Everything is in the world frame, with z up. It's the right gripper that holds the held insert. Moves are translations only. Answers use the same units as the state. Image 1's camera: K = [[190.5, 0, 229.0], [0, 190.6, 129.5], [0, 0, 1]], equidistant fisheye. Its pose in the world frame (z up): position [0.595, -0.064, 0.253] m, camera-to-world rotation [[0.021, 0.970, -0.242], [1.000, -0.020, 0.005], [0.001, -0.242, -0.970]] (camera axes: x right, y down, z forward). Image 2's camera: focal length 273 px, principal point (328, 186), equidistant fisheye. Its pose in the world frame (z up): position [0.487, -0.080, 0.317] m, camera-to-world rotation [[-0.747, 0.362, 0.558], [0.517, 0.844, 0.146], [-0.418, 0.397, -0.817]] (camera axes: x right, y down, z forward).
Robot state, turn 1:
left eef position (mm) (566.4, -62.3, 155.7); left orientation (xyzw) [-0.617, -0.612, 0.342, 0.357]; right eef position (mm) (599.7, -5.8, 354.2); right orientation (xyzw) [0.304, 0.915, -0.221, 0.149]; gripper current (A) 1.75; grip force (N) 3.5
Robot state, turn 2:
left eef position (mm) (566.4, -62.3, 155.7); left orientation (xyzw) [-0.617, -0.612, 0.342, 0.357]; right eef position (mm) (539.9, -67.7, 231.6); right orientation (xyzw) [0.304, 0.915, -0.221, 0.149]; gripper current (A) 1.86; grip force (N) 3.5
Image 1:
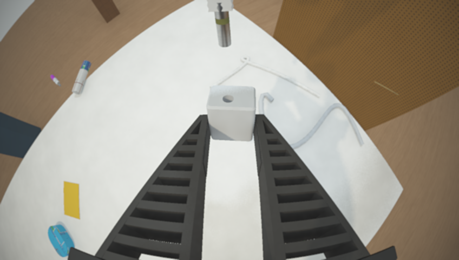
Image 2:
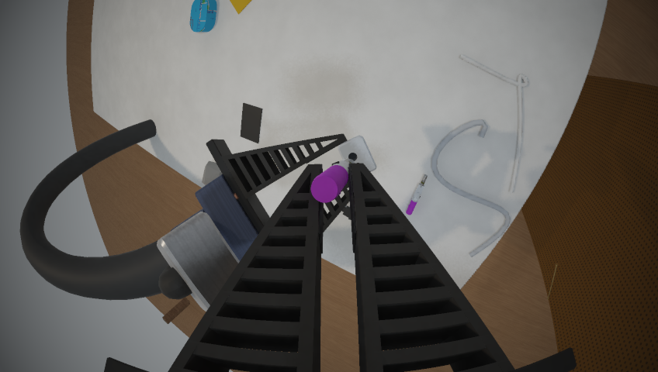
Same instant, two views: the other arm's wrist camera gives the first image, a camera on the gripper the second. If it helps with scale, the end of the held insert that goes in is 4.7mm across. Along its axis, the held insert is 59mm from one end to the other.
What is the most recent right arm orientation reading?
[0.304, 0.915, -0.221, 0.149]
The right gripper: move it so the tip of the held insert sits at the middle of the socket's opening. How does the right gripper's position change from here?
(10.2, 0.8, -26.5)
